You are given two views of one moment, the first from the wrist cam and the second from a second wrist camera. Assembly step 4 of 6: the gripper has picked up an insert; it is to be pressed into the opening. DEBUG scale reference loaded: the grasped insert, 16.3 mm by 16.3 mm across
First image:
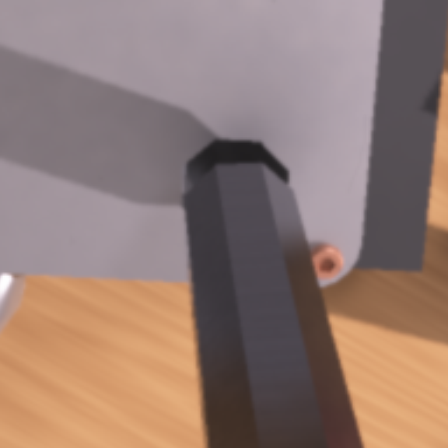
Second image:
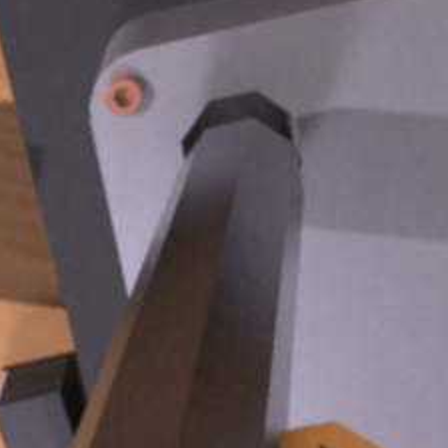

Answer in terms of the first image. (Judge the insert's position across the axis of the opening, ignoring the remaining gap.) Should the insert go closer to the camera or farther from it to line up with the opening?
Farther

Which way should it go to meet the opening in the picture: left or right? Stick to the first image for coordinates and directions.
Left

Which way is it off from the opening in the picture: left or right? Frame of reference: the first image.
Right

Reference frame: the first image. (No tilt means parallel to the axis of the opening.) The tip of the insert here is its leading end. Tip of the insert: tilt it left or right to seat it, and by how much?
Right by 6.2°

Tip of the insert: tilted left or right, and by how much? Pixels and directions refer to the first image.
Left by 6.2°
